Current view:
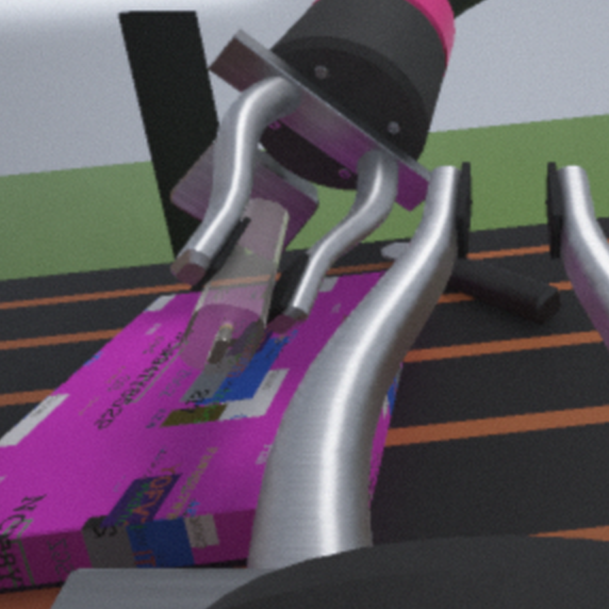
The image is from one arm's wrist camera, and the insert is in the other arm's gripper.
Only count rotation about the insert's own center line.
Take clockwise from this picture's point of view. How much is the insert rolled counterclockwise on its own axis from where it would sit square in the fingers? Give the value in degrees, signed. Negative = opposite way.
16
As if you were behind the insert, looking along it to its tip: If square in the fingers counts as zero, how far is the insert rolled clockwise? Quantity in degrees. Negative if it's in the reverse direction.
16
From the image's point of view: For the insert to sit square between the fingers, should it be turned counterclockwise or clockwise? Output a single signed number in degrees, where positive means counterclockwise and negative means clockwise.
-16
